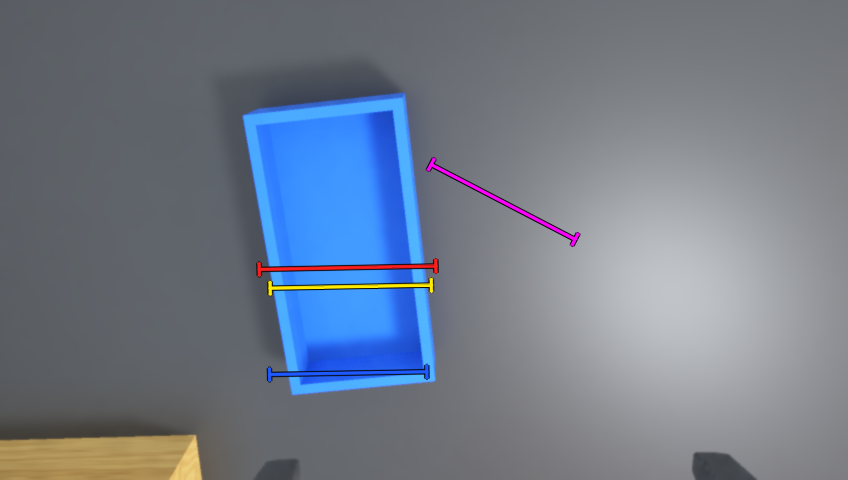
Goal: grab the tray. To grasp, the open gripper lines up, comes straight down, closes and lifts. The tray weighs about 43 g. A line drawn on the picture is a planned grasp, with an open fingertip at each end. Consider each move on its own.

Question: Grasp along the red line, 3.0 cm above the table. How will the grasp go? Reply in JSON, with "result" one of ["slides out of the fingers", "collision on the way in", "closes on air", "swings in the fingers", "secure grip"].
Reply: {"result": "closes on air"}

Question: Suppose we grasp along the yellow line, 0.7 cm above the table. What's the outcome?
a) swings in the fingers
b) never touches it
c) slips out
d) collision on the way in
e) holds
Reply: e

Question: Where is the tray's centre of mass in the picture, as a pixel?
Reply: (348, 243)
